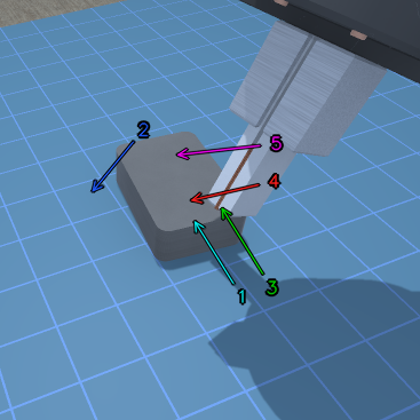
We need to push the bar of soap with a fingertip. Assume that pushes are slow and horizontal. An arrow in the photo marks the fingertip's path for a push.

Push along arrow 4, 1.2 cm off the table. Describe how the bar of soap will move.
It slides, and turns clockwise by about 10° (seen from above).
